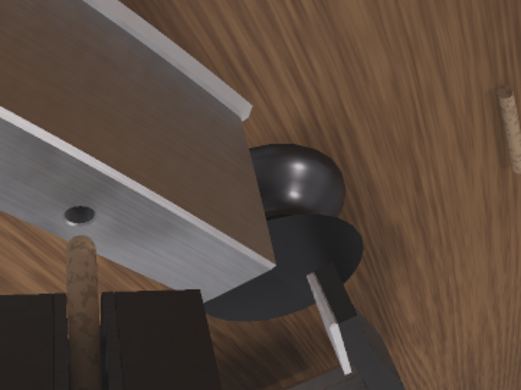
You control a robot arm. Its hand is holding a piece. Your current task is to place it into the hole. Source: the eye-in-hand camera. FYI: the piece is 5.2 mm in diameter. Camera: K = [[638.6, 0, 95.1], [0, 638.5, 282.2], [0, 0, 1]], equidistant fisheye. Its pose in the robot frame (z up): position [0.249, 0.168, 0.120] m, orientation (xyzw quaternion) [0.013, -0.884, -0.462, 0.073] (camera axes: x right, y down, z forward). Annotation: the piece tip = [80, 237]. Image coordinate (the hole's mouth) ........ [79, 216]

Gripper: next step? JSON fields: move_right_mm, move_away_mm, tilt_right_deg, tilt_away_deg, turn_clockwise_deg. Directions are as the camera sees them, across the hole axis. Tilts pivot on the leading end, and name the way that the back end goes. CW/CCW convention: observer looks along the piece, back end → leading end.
{"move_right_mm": 0.0, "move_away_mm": 0.0, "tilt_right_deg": 0, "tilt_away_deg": 0, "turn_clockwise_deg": 0}

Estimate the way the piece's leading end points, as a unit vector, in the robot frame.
[-0.07, -0.08, -0.99]

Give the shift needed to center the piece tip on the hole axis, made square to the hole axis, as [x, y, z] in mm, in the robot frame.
[0.0, 0.0, 0.0]

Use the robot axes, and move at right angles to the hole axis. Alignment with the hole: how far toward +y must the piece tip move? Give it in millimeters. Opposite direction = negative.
0.0

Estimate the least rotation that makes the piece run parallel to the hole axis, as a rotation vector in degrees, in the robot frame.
[0, 0, 0]
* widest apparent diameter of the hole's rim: 30 px
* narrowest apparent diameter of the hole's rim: 18 px
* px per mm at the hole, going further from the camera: 3.3
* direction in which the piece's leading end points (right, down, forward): [-0.04, -0.87, 0.50]
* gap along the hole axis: 4.6 mm
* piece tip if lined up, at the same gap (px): [80, 237]
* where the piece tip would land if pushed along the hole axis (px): [79, 216]
